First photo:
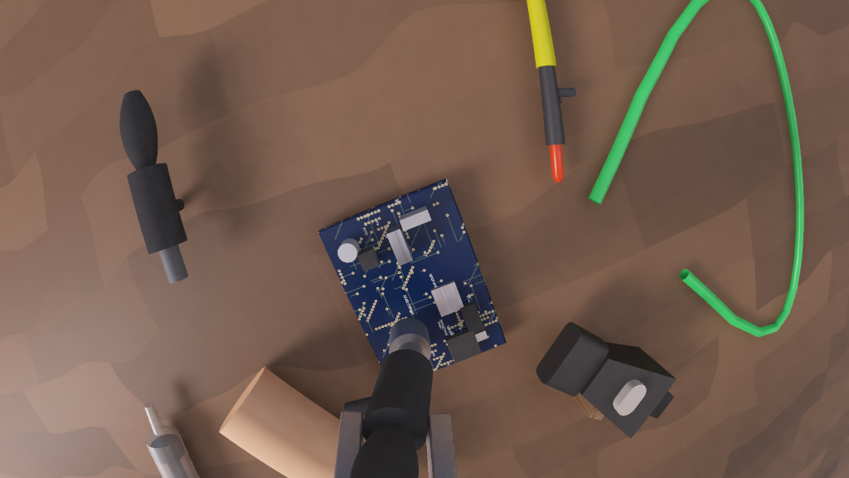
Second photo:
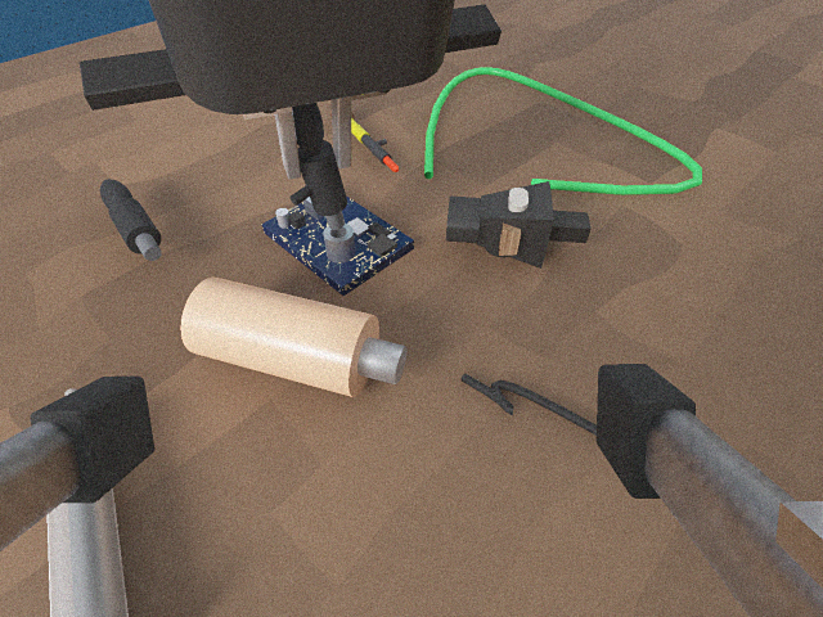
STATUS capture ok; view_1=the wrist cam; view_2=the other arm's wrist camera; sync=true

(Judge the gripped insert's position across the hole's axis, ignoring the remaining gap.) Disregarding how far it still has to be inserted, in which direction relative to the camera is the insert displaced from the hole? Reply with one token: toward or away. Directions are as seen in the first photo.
toward

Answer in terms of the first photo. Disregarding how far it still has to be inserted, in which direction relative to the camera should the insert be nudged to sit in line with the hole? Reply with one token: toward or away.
away

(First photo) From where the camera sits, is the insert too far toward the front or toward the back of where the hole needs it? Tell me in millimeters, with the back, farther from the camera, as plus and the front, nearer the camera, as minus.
-1.8 mm

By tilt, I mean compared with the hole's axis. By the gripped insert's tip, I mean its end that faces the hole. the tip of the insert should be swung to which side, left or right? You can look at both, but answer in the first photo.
left

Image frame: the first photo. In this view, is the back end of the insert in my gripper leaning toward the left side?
Yes
